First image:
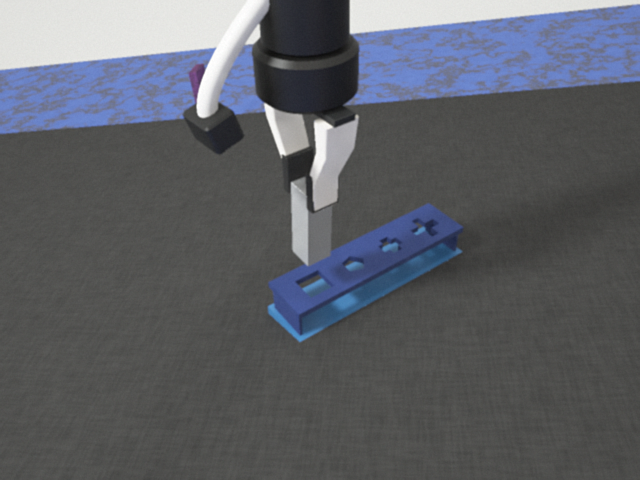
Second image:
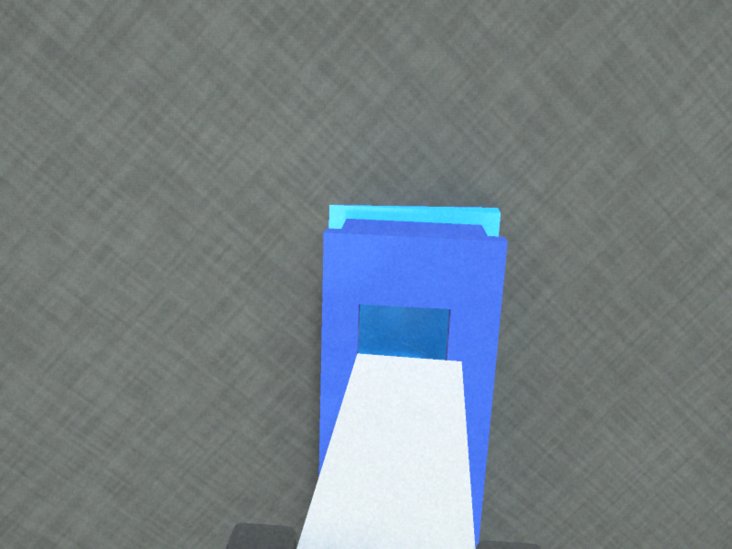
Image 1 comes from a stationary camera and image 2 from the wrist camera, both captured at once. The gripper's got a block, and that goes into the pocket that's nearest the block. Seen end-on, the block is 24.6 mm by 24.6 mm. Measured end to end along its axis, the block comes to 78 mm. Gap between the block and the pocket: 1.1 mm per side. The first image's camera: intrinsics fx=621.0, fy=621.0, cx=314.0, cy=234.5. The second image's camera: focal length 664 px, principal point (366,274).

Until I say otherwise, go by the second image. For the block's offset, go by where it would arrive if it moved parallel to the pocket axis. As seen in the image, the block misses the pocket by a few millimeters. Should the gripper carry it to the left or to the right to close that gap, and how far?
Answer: To the left, 1 mm

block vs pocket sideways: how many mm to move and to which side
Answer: 1 mm, left

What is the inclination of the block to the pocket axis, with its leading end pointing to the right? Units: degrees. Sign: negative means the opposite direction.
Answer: 3

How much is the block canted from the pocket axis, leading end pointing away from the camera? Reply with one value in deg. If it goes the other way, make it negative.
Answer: 0

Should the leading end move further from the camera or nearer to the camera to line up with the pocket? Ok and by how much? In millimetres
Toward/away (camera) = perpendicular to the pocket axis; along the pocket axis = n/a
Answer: 1 mm further

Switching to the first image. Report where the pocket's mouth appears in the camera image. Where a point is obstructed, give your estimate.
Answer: (314,283)

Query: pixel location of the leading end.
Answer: (311,253)

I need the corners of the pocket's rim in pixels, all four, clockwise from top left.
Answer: (294,281), (318,269), (334,285), (311,297)

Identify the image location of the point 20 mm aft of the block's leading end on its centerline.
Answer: (311,236)

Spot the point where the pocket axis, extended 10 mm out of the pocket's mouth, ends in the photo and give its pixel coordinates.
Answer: (314,275)

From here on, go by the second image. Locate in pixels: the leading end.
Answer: (406,404)

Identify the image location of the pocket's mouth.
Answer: (402,349)

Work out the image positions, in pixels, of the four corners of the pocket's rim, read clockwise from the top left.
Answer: (358,304), (450,309), (444,393), (355,388)

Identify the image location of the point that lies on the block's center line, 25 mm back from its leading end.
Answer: (400,460)

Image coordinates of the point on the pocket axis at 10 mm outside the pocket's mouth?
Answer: (401,362)

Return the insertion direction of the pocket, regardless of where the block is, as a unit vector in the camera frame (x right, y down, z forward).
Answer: [0.06, -0.27, 0.96]

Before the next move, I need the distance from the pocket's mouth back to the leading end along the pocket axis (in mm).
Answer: 37

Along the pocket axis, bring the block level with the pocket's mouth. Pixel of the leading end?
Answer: (406,346)

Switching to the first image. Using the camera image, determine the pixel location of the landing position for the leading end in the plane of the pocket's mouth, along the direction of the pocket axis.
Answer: (312,283)
